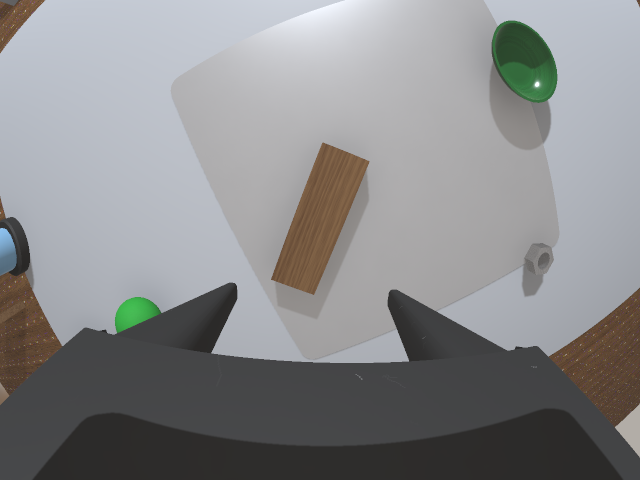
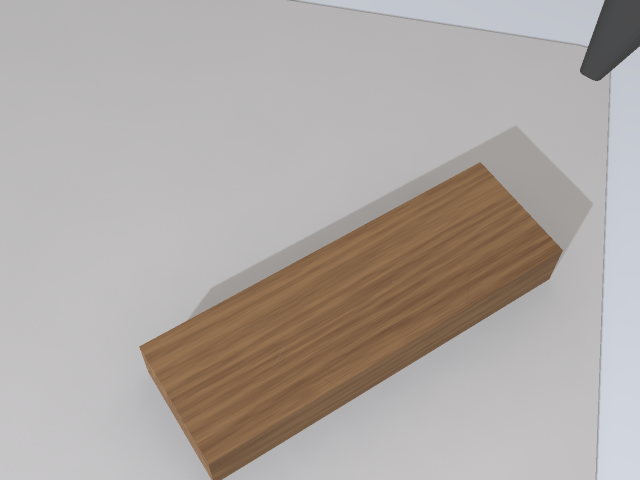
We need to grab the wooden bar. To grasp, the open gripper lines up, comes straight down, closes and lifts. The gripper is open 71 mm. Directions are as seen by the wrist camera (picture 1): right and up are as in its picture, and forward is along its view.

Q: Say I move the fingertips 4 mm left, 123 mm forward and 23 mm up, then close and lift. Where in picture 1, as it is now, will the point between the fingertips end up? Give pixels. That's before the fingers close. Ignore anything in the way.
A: [311, 242]

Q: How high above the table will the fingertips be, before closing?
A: 10 mm

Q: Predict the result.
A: It's held firmly, and lifts cleanly.

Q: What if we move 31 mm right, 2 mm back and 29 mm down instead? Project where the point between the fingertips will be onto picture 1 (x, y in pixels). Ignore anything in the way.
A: [377, 353]

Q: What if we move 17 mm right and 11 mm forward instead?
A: [347, 291]

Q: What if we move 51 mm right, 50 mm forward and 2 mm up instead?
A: [392, 276]

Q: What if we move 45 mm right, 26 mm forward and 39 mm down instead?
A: [390, 350]

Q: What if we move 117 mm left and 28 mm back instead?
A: [73, 292]

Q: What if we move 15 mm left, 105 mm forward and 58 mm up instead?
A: [298, 200]

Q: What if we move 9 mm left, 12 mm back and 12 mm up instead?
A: [290, 273]

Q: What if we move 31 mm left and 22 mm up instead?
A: [245, 247]
